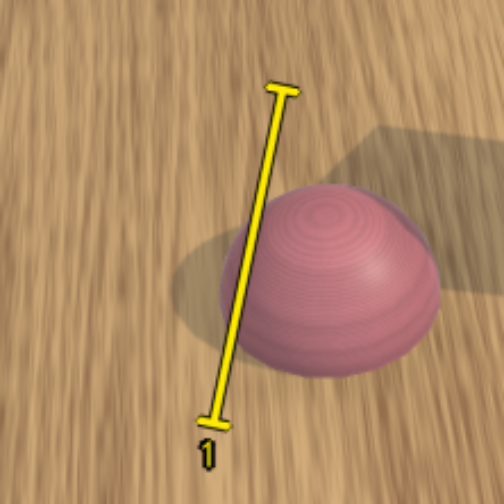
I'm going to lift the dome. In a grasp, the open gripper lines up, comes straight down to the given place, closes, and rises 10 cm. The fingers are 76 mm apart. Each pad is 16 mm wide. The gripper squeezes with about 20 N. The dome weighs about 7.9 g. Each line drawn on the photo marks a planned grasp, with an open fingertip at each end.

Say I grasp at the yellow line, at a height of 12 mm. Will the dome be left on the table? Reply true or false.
true
